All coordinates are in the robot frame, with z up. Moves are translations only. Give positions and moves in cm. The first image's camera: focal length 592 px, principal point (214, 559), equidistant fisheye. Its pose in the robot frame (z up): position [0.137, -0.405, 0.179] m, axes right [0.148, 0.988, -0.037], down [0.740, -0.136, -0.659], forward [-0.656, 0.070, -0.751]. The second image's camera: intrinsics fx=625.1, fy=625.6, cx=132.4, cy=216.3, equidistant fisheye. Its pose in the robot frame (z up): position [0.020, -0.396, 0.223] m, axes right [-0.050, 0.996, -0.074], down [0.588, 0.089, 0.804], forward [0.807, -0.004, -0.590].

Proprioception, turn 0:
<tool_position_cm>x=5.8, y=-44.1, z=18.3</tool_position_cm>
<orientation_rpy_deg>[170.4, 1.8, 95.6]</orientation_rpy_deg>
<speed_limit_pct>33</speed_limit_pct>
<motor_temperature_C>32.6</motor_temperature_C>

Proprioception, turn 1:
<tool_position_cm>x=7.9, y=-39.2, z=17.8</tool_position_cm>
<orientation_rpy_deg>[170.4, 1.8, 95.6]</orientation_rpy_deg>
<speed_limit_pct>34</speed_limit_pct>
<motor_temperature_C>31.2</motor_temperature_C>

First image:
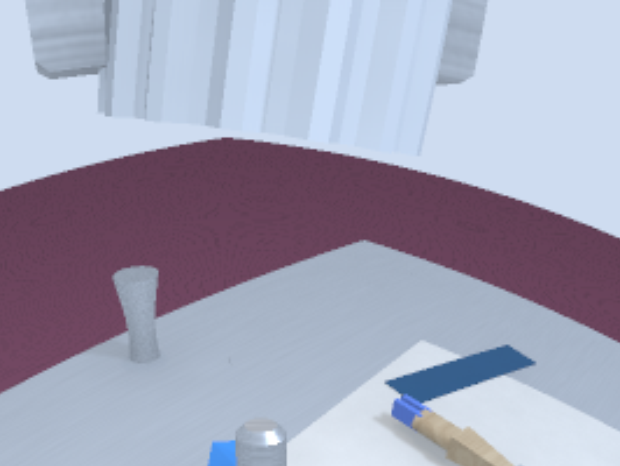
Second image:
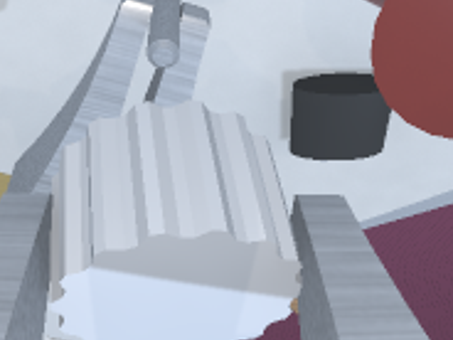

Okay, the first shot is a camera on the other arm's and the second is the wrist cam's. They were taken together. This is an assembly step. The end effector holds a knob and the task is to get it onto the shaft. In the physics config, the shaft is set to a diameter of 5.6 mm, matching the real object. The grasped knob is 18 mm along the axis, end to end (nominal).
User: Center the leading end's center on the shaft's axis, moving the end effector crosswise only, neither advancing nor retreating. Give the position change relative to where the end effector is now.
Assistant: x=-0.1, y=-0.1, z=0.0

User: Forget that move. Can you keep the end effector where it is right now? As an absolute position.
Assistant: x=7.9, y=-39.2, z=17.8

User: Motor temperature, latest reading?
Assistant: 31.2 C
